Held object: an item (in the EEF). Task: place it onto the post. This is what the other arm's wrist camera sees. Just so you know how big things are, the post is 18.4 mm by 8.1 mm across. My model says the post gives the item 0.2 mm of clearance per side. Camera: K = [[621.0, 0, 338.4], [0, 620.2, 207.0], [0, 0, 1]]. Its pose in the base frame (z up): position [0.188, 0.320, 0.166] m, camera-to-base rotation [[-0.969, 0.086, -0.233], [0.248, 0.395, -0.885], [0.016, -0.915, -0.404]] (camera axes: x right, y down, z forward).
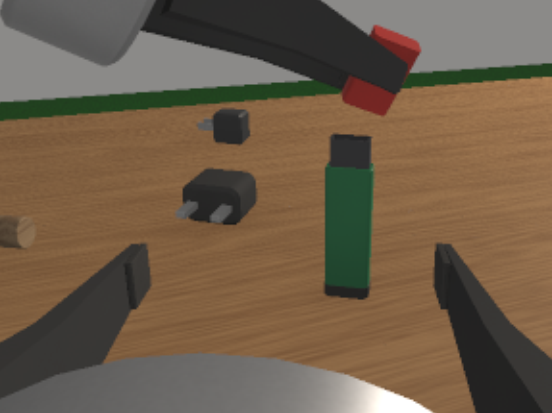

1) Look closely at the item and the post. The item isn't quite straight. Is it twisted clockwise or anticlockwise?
anticlockwise
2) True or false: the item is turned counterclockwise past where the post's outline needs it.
True
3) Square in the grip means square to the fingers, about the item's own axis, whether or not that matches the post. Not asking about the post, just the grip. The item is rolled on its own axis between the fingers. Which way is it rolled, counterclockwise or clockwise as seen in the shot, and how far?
Clockwise, 17°
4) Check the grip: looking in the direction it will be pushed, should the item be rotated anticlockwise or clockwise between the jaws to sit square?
It should be rotated anticlockwise between the jaws.
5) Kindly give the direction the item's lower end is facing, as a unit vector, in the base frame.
[0.31, -0.34, -0.89]
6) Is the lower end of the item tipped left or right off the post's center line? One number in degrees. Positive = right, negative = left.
-23
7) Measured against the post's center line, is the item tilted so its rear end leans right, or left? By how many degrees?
right, 23 deg
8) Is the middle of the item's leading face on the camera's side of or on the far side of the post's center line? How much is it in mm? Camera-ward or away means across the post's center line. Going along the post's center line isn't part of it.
Unclear from this view: probably between 1.0 mm to the camera's side and 11.0 mm to the far side. A closer look or another angle would help.
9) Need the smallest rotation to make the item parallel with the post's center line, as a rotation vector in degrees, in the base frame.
[20, 18, 0]
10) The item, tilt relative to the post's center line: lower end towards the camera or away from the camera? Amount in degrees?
away, 15 deg
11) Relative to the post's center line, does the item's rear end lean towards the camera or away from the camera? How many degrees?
towards, 15 deg
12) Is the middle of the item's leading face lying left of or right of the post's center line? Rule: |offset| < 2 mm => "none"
right
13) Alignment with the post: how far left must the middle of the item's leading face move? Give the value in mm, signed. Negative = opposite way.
5.2
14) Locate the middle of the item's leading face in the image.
(363, 103)
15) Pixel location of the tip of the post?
(350, 137)
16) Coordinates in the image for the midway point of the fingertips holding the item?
(383, 81)
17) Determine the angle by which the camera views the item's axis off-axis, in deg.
64 deg
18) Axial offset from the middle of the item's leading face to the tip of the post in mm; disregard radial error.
15.2 mm
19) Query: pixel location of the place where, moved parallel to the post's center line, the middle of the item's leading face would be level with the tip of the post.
(362, 136)
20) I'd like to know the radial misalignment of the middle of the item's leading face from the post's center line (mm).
5.4 mm
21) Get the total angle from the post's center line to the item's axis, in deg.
27 deg
